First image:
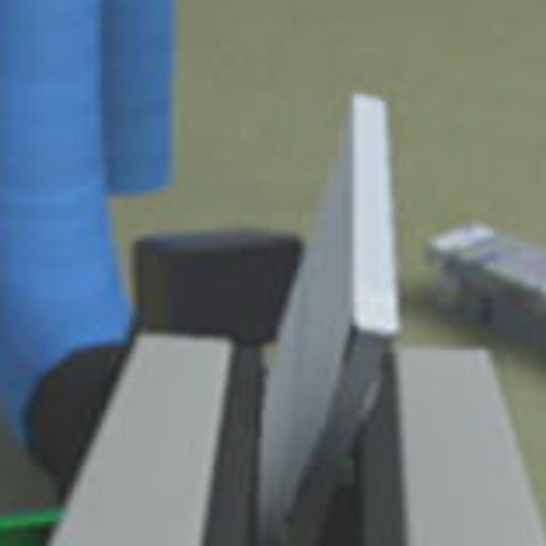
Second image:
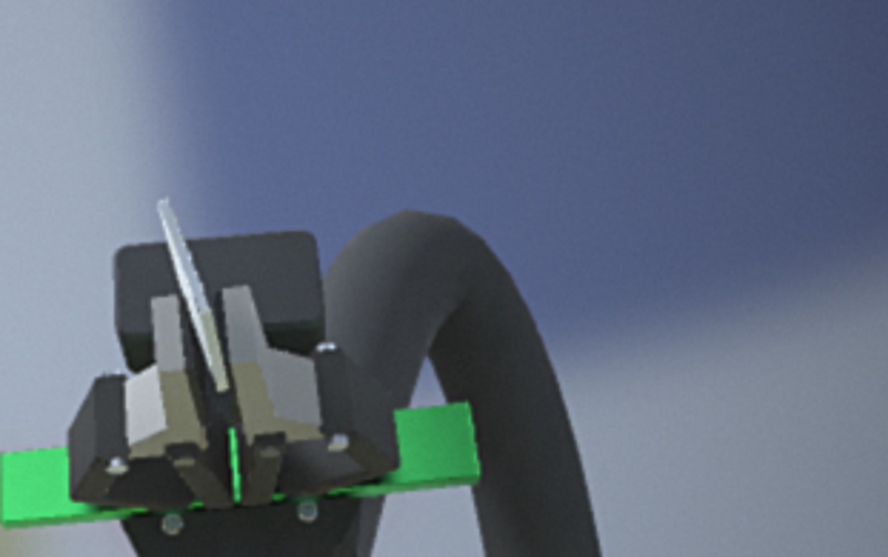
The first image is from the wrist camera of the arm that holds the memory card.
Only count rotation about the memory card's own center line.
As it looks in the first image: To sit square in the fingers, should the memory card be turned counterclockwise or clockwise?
Counterclockwise
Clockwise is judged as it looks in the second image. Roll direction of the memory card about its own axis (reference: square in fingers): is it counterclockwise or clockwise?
Counterclockwise
